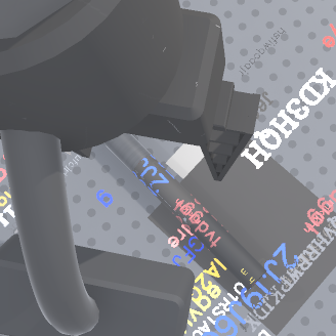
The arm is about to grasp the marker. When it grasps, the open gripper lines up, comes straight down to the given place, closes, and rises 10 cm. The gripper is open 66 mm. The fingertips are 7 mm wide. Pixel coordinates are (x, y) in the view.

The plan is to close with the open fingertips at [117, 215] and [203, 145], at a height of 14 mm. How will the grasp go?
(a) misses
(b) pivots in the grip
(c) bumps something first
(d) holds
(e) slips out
e
